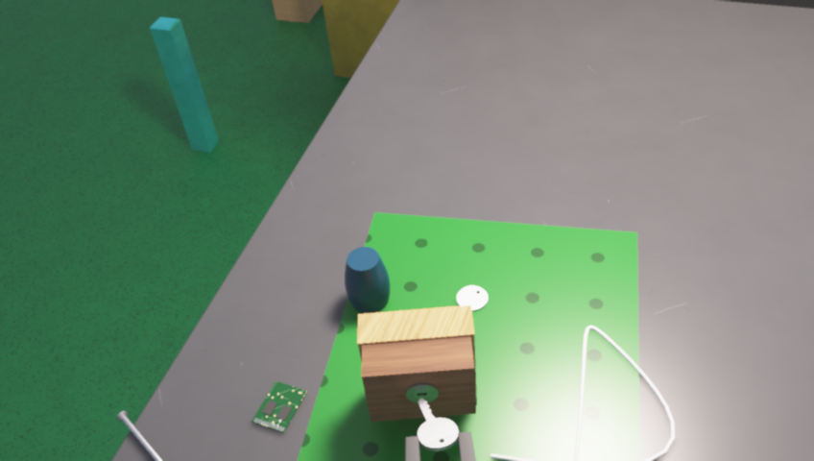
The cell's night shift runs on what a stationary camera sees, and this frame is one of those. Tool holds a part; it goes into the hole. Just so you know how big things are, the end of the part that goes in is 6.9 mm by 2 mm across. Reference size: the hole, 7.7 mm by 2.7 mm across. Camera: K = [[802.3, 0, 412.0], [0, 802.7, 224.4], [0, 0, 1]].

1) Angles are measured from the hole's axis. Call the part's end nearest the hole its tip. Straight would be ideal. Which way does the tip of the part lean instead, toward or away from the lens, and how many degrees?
Away from the lens, 16°
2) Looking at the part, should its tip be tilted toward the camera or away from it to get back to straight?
toward
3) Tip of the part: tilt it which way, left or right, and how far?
15° to the right
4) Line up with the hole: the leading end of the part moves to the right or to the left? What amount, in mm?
right, 1 mm
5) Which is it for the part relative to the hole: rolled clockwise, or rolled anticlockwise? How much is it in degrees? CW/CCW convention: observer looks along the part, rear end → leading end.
Unclear from this view: probably between 23 deg clockwise and 21 deg anticlockwise. I'd look again from closer, or from another side.
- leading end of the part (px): (421, 399)
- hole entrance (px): (422, 394)
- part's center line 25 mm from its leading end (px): (432, 421)
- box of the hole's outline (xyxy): [416, 392, 427, 395]
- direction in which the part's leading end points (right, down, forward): [-0.29, -0.44, 0.85]
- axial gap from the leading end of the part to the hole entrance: 4 mm
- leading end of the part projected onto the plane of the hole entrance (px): (421, 394)
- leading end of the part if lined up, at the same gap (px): (422, 399)
